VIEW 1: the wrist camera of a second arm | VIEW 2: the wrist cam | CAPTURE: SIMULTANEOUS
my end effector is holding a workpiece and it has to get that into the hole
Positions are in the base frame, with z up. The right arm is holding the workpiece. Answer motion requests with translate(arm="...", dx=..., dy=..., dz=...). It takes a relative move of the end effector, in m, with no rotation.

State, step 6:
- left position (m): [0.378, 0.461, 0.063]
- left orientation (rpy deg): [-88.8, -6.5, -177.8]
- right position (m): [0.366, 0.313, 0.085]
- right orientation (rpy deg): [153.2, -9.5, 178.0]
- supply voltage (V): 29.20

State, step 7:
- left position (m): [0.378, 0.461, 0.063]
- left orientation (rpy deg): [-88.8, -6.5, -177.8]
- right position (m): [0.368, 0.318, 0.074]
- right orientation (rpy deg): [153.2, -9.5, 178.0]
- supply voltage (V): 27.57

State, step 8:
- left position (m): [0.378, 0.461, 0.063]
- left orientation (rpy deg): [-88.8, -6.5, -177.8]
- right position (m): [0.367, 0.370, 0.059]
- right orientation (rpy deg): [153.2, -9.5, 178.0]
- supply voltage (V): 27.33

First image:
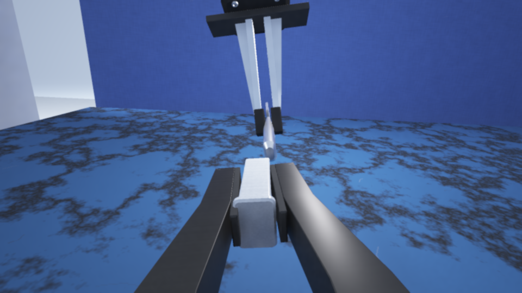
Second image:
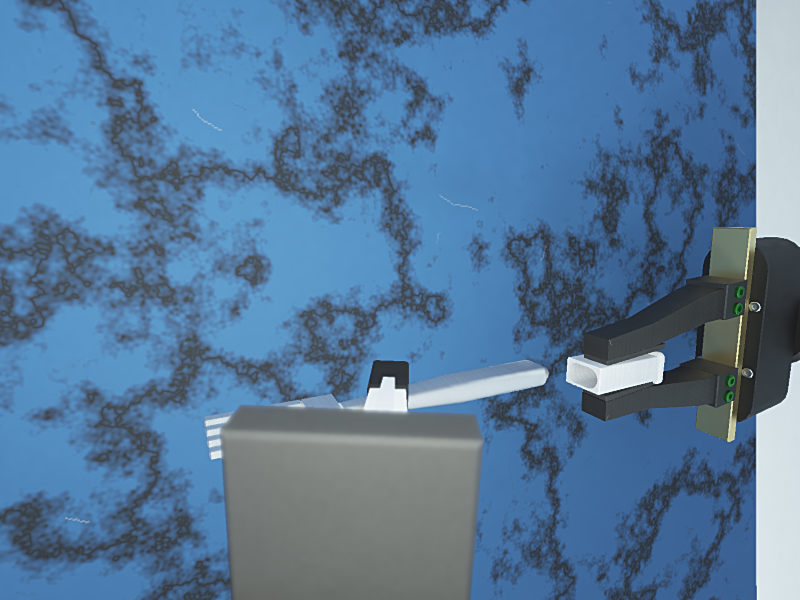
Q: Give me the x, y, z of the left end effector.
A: [0.378, 0.461, 0.063]
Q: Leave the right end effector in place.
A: translate(arm="right", dx=0.000, dy=0.000, dz=0.000)
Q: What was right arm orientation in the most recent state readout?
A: [153.2, -9.5, 178.0]
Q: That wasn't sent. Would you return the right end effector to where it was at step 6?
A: translate(arm="right", dx=-0.001, dy=-0.057, dz=0.026)
